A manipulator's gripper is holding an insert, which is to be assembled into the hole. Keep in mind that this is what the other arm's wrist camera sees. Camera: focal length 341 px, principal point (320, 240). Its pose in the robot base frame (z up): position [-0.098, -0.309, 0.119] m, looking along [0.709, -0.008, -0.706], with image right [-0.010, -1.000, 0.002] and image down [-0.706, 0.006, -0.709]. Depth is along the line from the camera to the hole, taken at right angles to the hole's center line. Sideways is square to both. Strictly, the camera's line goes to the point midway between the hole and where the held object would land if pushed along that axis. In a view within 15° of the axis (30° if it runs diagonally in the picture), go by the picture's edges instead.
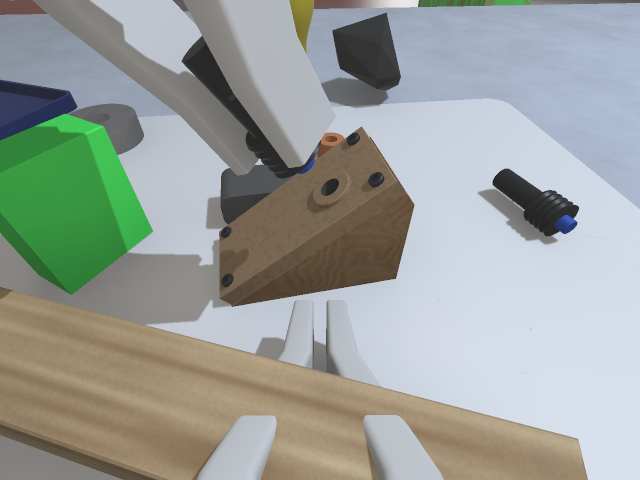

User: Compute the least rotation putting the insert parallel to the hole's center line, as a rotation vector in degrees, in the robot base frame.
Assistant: [-1, 0, 0]

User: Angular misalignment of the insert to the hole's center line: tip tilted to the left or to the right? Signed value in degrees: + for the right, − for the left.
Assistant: -1

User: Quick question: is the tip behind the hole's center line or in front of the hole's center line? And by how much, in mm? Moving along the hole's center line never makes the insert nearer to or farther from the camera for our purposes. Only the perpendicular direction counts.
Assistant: 6.1 mm in front

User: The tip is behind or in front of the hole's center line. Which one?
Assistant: in front

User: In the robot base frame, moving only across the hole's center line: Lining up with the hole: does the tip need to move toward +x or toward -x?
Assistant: +x
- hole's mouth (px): (329, 187)
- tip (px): (305, 165)
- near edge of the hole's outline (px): (334, 192)
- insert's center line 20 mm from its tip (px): (265, 120)
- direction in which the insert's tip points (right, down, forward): [0.55, 0.51, 0.66]
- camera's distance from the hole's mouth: 13.0 cm
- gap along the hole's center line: 17.8 mm
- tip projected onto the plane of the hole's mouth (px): (334, 196)
